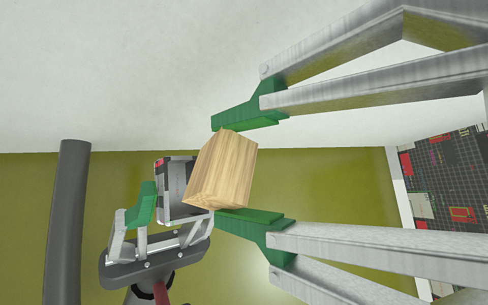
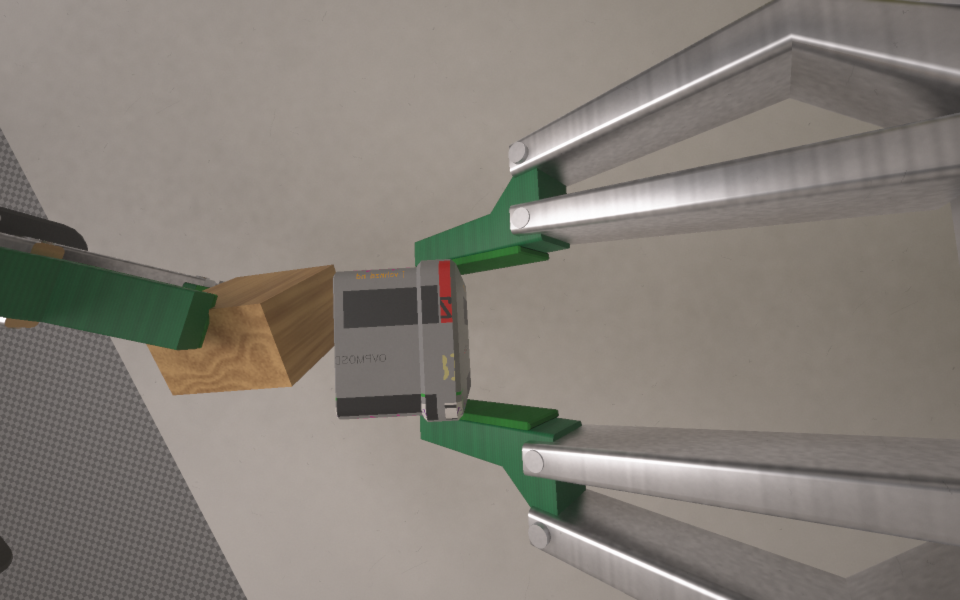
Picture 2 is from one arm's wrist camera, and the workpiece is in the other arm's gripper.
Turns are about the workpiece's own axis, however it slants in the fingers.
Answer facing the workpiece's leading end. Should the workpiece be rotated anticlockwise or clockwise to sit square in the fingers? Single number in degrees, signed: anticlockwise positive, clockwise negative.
-24.4

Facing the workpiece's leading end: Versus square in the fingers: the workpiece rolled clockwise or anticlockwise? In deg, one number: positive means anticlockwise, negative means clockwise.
24.4

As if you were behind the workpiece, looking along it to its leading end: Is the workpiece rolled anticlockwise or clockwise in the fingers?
clockwise

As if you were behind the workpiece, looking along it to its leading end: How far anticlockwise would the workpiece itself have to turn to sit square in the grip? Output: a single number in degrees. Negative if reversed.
24.4
